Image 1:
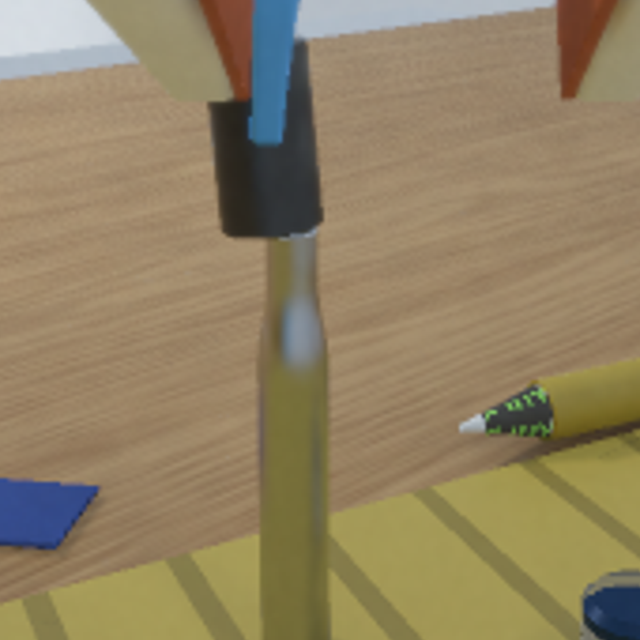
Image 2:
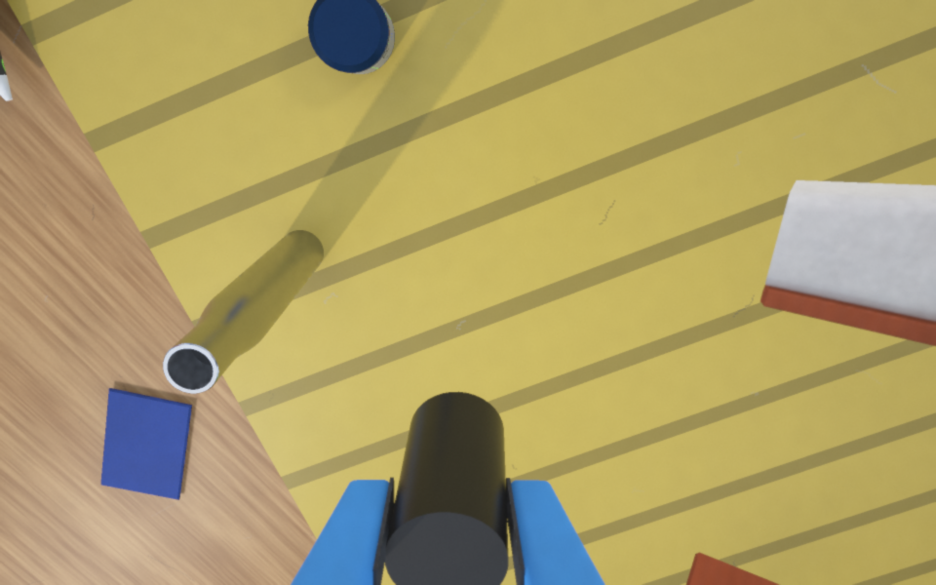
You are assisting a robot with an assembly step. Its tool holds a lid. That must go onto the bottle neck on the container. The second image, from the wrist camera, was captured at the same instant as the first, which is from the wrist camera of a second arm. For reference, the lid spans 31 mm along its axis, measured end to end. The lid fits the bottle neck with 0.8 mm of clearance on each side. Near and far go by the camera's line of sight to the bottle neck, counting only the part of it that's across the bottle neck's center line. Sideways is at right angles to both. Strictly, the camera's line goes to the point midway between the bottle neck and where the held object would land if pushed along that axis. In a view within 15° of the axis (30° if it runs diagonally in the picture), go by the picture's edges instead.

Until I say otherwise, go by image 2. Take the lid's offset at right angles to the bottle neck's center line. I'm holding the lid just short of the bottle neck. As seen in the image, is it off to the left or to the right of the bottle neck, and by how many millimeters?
To the right, 52.4 mm

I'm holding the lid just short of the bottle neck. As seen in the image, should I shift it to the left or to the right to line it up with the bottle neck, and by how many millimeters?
To the left, 52.4 mm

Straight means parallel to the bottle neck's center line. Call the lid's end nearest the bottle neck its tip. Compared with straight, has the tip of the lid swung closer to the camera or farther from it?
closer

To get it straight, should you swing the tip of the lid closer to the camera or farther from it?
farther

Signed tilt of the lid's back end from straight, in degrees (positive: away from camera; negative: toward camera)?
+5°
